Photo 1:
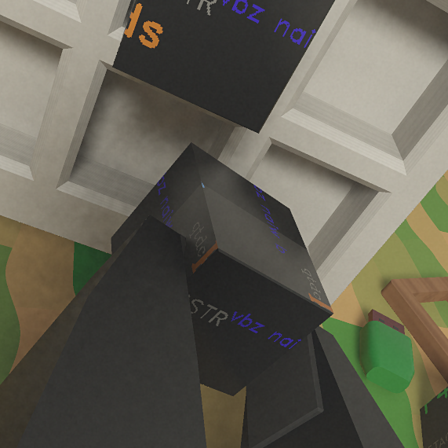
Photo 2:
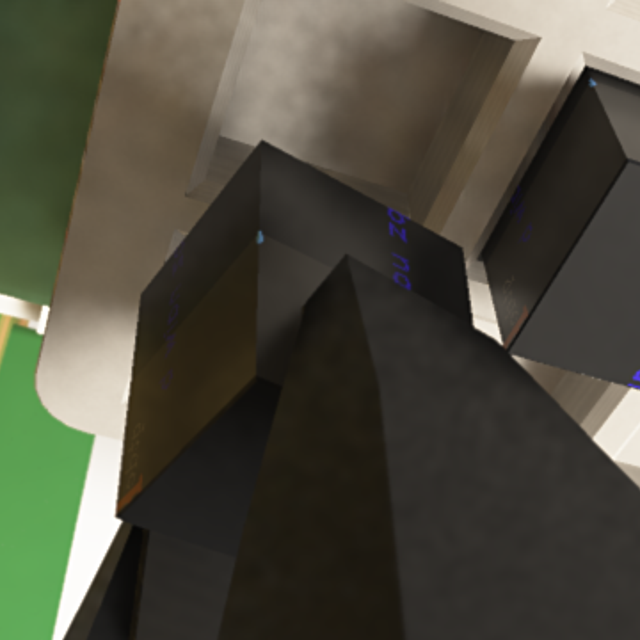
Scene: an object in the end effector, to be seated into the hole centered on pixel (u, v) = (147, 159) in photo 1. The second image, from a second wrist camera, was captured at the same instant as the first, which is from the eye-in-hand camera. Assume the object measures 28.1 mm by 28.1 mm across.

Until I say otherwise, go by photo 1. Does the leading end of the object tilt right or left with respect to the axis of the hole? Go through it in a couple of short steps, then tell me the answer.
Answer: Leading end at [200, 222]
30 mm back along its center line: [224, 321]
If it were straight, that would be at [197, 320]
The difference has a component of 26.7 px right
At about 5.47 px/mm, that's 26.7 / 5.47 = 4.9 mm
Its back end leans asin(4.9 / 30) = 9° that way, so its leading end points left
Answer: left

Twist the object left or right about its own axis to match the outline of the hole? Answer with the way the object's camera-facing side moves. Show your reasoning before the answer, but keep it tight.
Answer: Across its leading end, its midline runs from [162, 263] to [243, 176]
Matched to the hole, that would run from [176, 268] to [229, 169]
So it's rolled about 15° right
Answer: left

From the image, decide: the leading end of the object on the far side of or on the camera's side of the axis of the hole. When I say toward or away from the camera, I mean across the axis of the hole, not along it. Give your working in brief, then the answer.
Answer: Photo 1: leading end at [200, 222], hole at [147, 159]
Photo 2: leading end at [297, 269], hole at [353, 121]
Let g be the gap along the axis, d the offset away from photo 1's camera, and s the offset to the right in photo 1
s ≈ 13.0 mm
In photo 1 it looks 10.9 mm out along the axis: 0.51 g + 0.85 d - 0.08 s = 10.9
In photo 2 it looks -8.2 mm across the axis (right is positive): -0.99 d - 0.14 s = -8.2
Solving: g = 12.7 mm, d = 6.4 mm
Answer: far side

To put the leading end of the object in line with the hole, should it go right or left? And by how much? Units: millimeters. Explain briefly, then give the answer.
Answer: Leading end at [200, 222], hole at [147, 159]
Gap along the axis ≈ 12.5 mm
Pushed straight in, it lands at [202, 190]
Its miss has a component of 57.0 px right
Scale that way ≈ 4.38 px/mm
Offset = 57.0 / 4.38 = 13.0 mm
Answer: left, 13.0 mm
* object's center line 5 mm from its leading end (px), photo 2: [297, 299]
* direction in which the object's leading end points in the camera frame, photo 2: [0.00, -0.80, 0.60]
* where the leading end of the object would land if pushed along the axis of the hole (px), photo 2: [297, 213]
